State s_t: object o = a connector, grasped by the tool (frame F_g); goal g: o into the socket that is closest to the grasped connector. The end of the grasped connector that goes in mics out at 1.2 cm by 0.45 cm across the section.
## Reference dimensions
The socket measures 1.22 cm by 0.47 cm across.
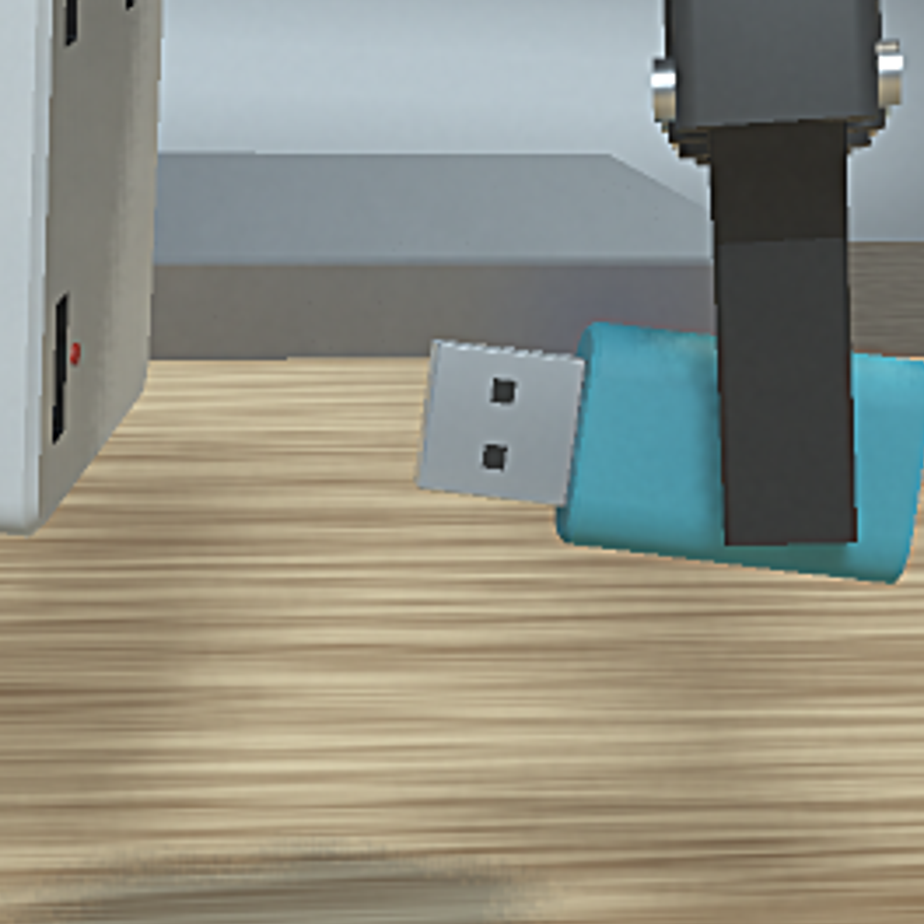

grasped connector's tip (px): [425, 413]
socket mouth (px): [60, 368]
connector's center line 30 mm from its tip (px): [797, 459]
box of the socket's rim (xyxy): [52, 291, 68, 446]
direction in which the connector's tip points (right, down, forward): [-0.99, -0.12, 0.04]
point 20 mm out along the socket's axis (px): [298, 388]
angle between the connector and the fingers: 100°
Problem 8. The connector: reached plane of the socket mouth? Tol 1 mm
no
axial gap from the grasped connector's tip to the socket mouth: 30 mm
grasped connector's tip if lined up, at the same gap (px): [427, 399]
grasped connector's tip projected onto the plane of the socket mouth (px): [57, 382]
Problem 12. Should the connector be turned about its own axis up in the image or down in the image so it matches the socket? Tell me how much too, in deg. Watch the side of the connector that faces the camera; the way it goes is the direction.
down, 12°
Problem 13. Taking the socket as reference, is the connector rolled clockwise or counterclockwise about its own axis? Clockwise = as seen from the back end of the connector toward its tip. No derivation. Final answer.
clockwise
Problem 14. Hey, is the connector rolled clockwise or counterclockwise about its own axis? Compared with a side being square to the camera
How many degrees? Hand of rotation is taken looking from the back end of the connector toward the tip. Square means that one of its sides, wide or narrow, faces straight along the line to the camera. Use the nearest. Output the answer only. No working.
counterclockwise, 3°
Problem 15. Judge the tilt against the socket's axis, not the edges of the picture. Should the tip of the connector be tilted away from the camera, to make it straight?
Yes
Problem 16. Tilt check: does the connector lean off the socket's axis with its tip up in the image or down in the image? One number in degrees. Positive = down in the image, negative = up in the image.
-2
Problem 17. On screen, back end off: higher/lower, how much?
Lower, 2°
